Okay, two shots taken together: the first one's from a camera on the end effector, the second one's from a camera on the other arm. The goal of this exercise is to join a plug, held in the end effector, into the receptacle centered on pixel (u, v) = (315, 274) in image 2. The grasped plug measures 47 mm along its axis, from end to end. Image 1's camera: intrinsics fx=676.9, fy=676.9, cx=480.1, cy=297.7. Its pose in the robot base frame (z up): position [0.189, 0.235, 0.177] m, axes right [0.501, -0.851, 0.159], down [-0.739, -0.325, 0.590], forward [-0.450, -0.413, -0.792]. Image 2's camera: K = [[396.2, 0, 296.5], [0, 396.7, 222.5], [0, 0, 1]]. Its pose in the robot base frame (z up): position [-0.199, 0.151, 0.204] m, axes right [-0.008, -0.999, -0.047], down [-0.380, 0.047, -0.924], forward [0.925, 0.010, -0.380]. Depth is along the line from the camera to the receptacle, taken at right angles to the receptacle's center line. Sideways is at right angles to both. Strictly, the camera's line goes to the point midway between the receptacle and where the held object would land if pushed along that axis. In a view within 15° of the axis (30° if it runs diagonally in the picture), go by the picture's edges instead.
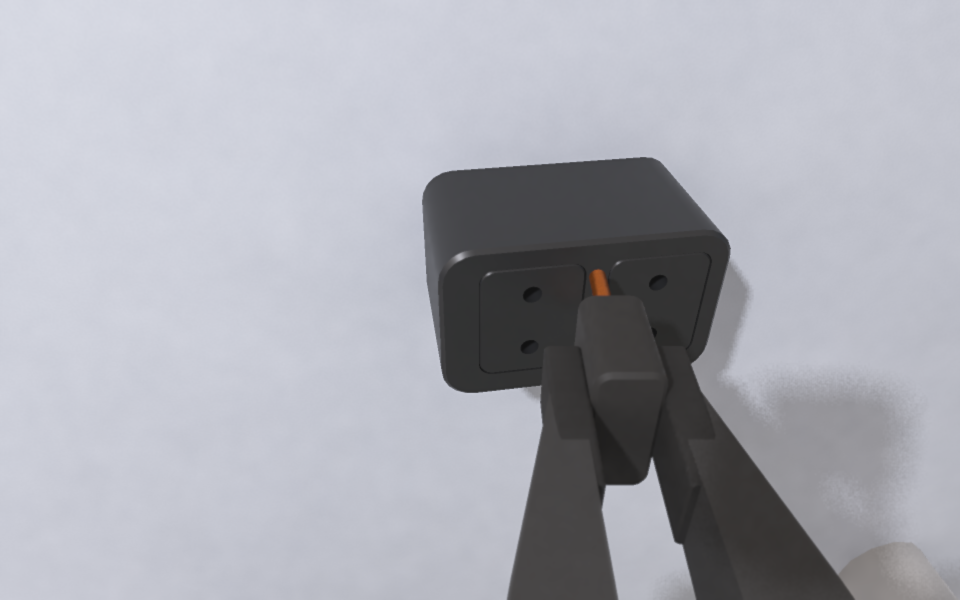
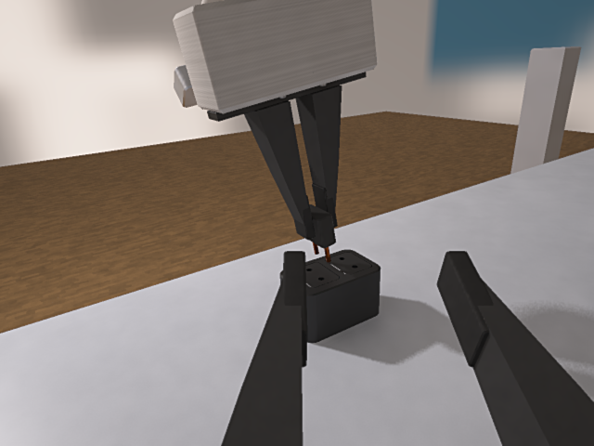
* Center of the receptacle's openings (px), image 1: (530, 321)
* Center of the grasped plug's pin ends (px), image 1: (593, 304)
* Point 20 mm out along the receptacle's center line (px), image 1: (547, 369)
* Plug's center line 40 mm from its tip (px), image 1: (617, 413)
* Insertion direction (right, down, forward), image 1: [-0.16, -0.59, 0.79]
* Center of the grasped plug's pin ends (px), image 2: (322, 257)
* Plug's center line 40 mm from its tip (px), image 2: (315, 218)
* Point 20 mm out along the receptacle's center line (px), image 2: (314, 253)
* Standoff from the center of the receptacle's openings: 8 mm
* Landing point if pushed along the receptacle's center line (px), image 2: (322, 264)
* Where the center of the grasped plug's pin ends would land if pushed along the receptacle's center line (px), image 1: (585, 288)
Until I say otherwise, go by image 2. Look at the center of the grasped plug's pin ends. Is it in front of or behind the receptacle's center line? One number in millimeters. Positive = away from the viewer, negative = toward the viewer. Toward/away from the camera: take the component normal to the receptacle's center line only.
17
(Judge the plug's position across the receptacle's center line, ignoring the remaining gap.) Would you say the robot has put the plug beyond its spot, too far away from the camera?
Yes
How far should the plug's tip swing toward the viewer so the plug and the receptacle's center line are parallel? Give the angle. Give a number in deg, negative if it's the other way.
5
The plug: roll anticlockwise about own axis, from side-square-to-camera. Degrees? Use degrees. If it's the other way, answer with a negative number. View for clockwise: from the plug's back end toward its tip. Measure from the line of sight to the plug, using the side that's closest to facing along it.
29
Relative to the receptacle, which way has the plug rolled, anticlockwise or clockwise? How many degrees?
0°
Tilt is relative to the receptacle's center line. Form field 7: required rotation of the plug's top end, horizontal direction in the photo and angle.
Right, 8°
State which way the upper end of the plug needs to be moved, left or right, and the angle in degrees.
Right, 8 degrees
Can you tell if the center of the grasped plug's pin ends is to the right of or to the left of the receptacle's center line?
Right
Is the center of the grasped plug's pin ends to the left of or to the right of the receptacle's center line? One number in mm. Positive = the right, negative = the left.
7
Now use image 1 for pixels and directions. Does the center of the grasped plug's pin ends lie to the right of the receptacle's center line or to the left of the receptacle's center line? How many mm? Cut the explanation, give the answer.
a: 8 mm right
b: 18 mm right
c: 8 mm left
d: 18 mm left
b
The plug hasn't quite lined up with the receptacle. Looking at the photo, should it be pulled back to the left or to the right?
It should be pulled back to the left.
